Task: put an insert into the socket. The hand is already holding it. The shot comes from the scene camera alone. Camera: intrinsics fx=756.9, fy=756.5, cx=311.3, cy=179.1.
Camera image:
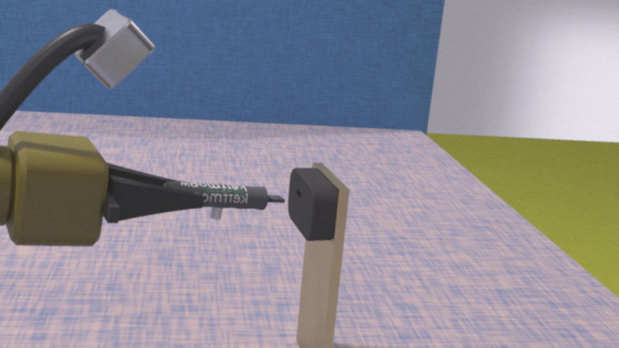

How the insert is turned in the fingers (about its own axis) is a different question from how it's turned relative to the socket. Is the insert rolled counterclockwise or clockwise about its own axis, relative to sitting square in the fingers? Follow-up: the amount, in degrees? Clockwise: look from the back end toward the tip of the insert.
Unclear from this view: probably between 27° clockwise and 9° counterclockwise. I'd look again from closer, or from another side.

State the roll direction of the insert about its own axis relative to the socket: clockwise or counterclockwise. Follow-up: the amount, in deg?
Can't tell exactly from this view: somewhere between 25° clockwise and 11° counterclockwise. I'd look again from closer, or from another side.

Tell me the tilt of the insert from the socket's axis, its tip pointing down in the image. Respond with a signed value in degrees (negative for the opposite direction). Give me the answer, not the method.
3

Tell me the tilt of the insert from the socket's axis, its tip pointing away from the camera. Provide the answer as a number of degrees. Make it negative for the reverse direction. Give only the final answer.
12

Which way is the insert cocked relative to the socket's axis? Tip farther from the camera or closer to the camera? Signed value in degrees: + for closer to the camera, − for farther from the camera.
-12

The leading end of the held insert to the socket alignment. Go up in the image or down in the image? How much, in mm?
4 mm up

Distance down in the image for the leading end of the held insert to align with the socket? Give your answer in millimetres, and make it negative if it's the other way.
-4

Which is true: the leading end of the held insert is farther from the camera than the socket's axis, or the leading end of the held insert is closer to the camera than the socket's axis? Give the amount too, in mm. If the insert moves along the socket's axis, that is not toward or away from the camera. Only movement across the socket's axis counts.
Unclear from this view: somewhere between 2 mm closer and 10 mm farther. A closer look or another angle would help.

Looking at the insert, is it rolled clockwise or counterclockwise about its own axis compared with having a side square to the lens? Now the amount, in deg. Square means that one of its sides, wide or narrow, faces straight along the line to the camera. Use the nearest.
Unclear from this view: probably between 40° clockwise and 4° clockwise. A closer look or another angle would help.
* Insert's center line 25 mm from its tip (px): [251, 197]
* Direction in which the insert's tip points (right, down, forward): [0.87, 0.06, 0.49]
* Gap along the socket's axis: 13 mm
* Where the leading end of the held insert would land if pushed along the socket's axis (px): [298, 199]
